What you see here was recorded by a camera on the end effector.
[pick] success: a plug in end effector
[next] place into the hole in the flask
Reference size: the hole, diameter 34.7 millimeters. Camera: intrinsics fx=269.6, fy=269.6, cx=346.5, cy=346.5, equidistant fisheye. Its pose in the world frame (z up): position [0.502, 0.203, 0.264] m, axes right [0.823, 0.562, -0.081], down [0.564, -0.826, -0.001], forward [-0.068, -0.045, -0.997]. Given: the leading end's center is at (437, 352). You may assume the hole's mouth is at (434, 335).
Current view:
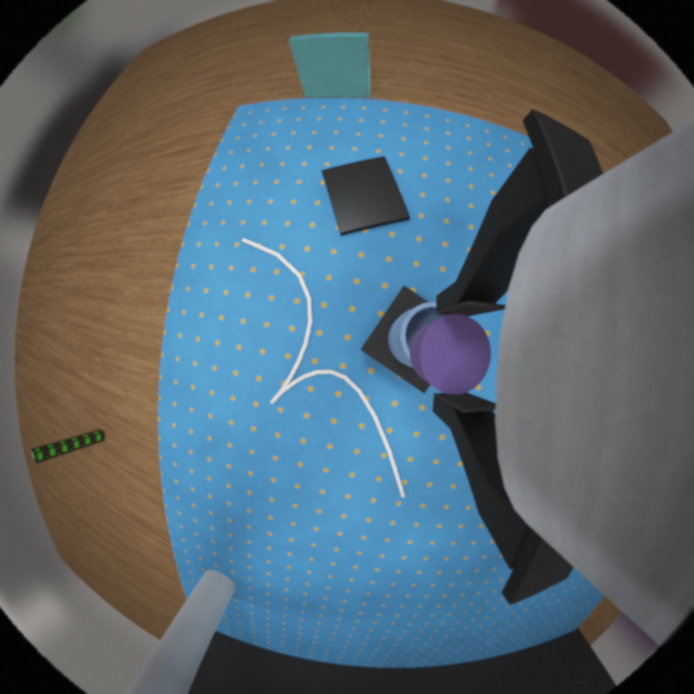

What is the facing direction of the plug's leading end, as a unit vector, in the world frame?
[-0.11, -0.06, -0.99]
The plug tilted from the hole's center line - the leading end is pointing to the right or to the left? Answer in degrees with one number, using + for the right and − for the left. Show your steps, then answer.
Leading end at (437, 352)
20 mm back along its center line: (453, 354)
If it were straight, that would be at (448, 353)
The difference has a component of 4.8 px to the right
At about 2.04 px/mm, that's 4.8 / 2.04 = 2.4 mm
Its rear end leans asin(2.4 / 20) = 7° that way, so its leading end points to the left
Answer: -7
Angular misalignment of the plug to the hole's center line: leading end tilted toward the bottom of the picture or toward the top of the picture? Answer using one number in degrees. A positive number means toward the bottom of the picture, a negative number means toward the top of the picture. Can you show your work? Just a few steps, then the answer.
Leading end at (437, 352)
20 mm back along its center line: (453, 354)
If it were straight, that would be at (448, 353)
The difference has a component of 0.6 px toward the bottom of the picture
At about 2.2 px/mm, that's 0.6 / 2.2 = 0.3 mm
Its rear end leans asin(0.3 / 20) = 1° that way, so its leading end points toward the top of the picture
Answer: -1
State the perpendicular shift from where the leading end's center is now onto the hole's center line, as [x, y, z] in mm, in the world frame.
[-3.7, 9.0, 0.0]
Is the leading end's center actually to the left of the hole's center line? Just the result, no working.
yes
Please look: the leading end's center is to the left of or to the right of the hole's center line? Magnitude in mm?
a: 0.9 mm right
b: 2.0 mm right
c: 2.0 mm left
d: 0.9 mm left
c
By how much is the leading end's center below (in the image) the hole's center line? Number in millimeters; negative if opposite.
9.6
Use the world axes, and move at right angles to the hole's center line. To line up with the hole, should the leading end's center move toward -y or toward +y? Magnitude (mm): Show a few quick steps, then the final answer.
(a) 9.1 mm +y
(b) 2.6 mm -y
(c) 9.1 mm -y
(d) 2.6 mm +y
Move to the right ≈ 2.0 mm, along [0.83, 0.56, 0.00]
Move toward the bottom of the picture ≈ -9.6 mm, along [0.56, -0.83, 0.00]
y: 2.0 × 0.56 + -9.6 × -0.83 = 9.1 mm
Answer: a
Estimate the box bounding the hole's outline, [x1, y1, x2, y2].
[405, 306, 461, 365]
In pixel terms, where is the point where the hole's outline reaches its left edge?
(405, 335)
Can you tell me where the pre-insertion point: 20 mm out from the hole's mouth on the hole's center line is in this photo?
(443, 334)
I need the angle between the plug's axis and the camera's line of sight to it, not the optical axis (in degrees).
22°
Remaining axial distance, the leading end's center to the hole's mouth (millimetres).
Can't tell exactly from nearly end-on: about 11 to 28 mm. A look from the side would help.
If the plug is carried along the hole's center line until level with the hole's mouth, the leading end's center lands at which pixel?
(431, 352)
